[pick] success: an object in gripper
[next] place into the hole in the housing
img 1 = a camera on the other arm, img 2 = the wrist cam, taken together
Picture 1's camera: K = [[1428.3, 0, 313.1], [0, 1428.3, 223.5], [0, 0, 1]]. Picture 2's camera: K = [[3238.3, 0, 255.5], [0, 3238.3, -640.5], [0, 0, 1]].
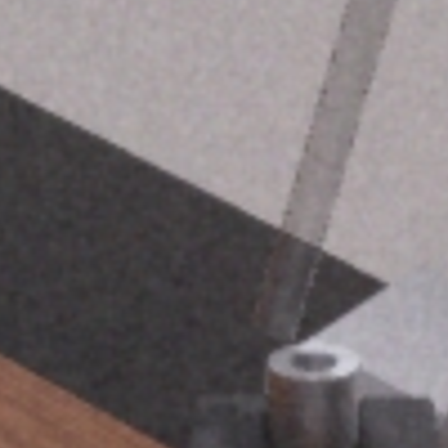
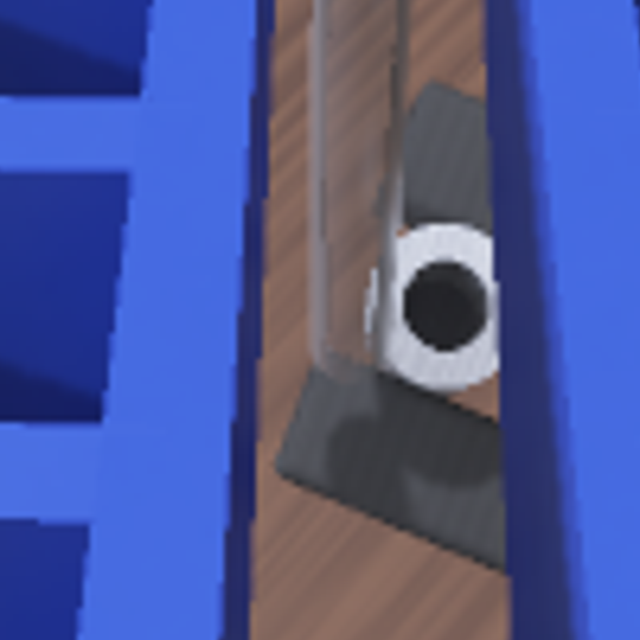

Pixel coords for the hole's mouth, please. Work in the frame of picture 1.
[313, 360]
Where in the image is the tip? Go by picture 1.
[273, 330]
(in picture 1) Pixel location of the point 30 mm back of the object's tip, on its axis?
[340, 105]
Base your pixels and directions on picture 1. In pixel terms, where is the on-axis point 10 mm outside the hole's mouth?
[313, 285]
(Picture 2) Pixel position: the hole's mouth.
[445, 305]
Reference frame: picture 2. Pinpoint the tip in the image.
[350, 343]
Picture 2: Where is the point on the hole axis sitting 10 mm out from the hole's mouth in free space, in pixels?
[449, 299]
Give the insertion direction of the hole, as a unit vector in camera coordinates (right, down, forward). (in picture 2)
[0.03, 0.32, 0.95]
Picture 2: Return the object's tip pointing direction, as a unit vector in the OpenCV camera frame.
[0.01, 0.59, 0.81]
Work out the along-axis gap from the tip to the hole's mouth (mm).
1.9 mm
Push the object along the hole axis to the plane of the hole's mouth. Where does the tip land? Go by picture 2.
[350, 344]
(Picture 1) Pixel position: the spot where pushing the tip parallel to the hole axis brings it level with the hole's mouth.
[273, 344]
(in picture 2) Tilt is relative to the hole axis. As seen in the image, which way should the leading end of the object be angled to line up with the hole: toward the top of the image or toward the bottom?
top
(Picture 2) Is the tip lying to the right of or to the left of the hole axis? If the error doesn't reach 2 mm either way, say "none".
Left
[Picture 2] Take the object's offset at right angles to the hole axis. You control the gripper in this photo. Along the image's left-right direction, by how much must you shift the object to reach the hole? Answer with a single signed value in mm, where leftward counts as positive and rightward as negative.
-6.9 mm
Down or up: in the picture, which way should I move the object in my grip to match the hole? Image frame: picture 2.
up
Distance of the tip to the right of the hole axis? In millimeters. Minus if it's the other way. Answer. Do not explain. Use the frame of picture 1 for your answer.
-5.0
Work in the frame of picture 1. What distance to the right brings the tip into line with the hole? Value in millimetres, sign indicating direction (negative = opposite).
5.0
